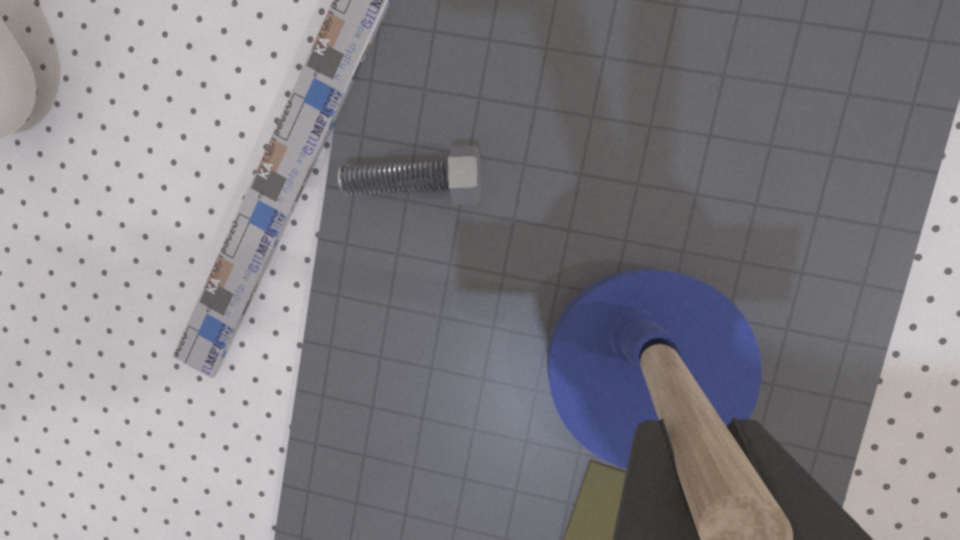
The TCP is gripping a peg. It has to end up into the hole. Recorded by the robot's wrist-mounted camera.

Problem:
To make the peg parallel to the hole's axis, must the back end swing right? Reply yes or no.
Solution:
Yes

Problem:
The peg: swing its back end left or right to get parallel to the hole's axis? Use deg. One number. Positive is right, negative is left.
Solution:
8

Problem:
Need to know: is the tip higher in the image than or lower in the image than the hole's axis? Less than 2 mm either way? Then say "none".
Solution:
none

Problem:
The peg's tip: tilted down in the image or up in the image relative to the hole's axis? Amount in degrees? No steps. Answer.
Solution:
1° up

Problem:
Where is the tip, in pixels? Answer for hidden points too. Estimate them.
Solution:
(660, 363)

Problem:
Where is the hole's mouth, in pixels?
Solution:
(658, 356)

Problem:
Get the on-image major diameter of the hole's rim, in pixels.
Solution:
39

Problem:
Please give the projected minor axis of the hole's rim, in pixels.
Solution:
36

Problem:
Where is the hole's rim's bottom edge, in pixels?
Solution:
(658, 374)

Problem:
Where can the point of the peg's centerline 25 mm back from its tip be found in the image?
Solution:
(675, 394)

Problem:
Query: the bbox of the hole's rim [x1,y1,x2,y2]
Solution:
[639, 338, 678, 374]

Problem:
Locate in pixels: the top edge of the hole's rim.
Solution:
(659, 338)

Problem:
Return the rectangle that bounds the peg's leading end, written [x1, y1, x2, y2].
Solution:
[640, 344, 680, 381]

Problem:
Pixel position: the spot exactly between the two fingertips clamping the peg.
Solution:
(693, 424)

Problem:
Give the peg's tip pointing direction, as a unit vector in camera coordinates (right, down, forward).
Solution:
[0.24, -0.10, 0.97]

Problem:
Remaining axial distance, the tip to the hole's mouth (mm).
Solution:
7 mm

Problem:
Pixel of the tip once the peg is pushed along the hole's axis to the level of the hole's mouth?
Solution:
(653, 356)

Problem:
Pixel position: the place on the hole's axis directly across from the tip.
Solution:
(666, 363)

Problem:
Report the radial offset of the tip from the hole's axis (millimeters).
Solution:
2
